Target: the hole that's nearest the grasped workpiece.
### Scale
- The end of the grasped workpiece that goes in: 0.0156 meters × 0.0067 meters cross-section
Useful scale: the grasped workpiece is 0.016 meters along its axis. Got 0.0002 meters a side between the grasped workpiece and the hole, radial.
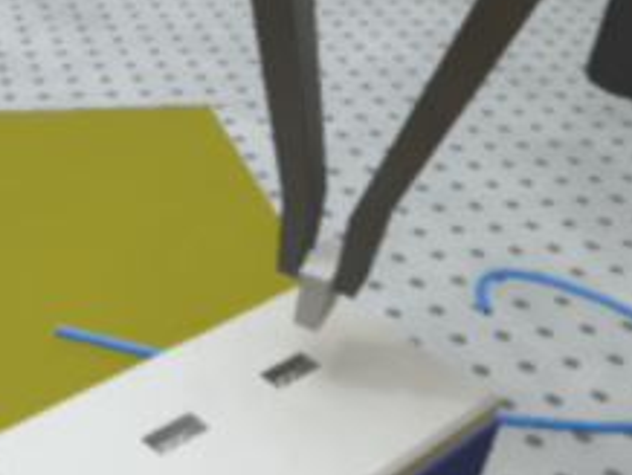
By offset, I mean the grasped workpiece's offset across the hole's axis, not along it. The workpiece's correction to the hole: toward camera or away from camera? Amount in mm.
Toward camera, 5 mm.
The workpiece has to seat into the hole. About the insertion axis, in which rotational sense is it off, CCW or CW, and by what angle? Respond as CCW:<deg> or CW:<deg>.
CCW:21
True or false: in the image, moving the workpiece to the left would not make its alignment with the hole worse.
True
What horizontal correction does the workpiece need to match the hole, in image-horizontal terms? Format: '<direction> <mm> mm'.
left 3 mm
